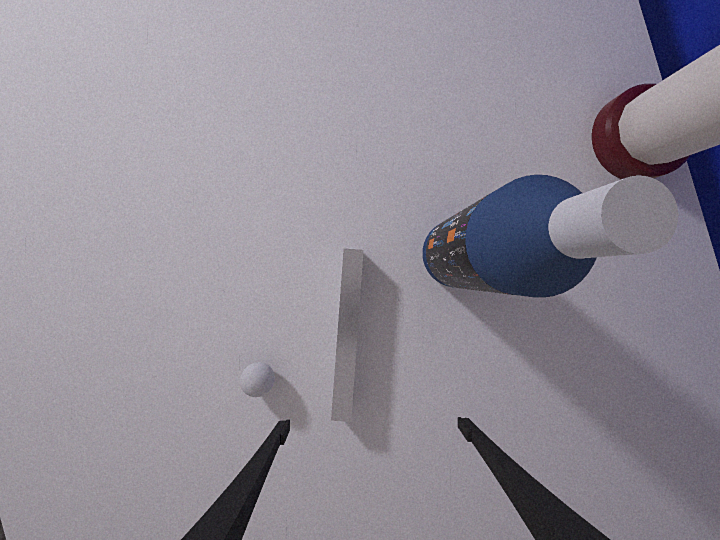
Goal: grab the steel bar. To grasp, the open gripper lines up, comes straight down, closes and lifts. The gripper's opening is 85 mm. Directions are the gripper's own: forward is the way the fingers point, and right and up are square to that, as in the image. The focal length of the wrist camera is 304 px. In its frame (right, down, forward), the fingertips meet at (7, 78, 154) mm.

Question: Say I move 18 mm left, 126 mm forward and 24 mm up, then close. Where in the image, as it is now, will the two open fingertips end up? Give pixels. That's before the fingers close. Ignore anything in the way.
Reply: (299, 331) and (391, 330)

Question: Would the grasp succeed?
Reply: Yes.
